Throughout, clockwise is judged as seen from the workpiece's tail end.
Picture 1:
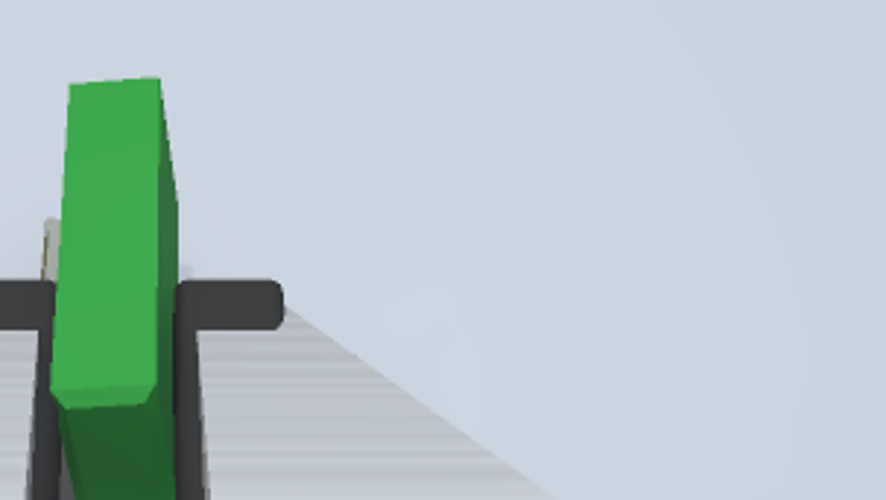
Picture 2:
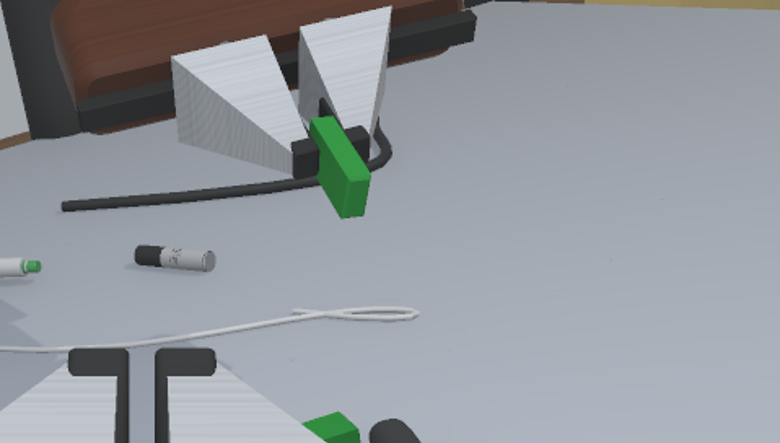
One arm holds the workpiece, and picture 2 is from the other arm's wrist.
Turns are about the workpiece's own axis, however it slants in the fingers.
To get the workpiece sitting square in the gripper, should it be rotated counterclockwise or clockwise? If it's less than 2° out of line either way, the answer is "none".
Clockwise
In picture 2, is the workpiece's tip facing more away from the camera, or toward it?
Toward
